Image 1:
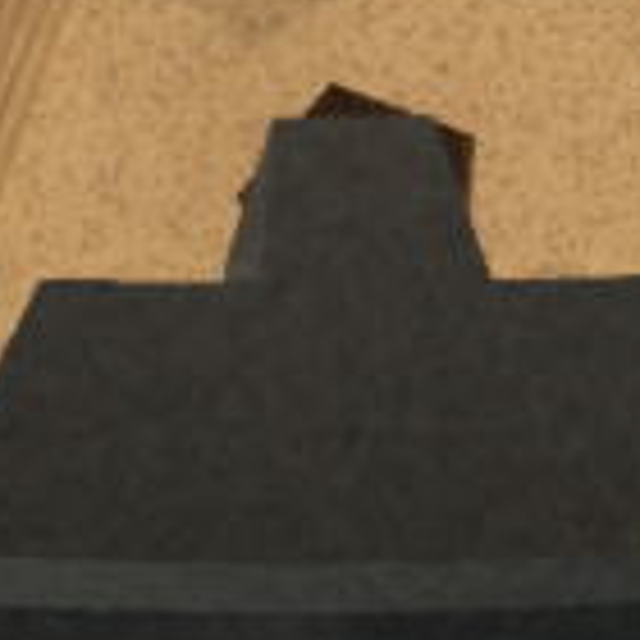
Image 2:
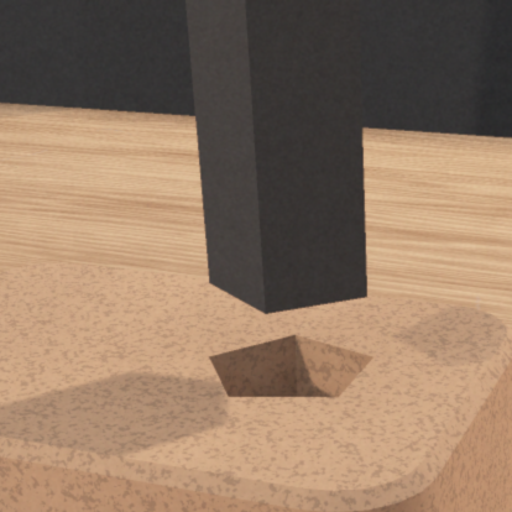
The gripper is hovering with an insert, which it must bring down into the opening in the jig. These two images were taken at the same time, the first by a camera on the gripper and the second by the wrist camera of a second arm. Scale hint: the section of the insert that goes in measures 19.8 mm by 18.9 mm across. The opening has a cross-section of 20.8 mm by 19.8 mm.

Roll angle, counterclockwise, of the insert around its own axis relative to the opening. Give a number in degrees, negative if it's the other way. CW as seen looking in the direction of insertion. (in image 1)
21

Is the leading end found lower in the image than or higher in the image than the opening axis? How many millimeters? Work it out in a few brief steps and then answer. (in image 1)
Leading end at [353, 220], opening at [365, 205]
Gap along the axis ≈ 11.1 mm
Pushed straight in, it lands at [357, 192]
Its miss has a component of 13.0 px up in the image
Scale that way ≈ 11.55 px/mm
Offset = 13.0 / 11.55 = 1.1 mm
Answer: higher, 1.1 mm

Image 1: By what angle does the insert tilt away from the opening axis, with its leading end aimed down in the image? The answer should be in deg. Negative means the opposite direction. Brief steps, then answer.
Leading end at [353, 220]
50 mm back along its center line: [378, 442]
If it were straight, that would be at [324, 423]
The difference has a component of 18.9 px down in the image
At about 17.57 px/mm, that's 18.9 / 17.57 = 1.1 mm
Its back end leans asin(1.1 / 50) = 1° that way, so its leading end points up in the image
Answer: -1

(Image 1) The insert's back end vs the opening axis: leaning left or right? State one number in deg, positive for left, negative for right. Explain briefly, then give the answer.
Leading end at [353, 220]
50 mm back along its center line: [378, 442]
If it were straight, that would be at [324, 423]
The difference has a component of 54.2 px right
At about 19.18 px/mm, that's 54.2 / 19.18 = 2.8 mm
Its back end leans asin(2.8 / 50) = 3° that way, so its leading end points left
Answer: -3
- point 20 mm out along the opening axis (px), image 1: [359, 261]
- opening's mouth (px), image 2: [288, 367]
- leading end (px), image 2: [295, 279]
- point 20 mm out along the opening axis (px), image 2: [283, 210]
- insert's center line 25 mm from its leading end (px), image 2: [284, 73]
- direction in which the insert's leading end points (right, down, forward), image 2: [0.05, 0.91, 0.41]
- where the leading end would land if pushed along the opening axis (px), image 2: [298, 365]

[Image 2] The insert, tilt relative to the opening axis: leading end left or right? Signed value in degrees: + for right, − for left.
1

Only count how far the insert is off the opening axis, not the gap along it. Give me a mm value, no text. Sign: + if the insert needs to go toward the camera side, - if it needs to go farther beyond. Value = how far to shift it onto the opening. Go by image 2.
0.7
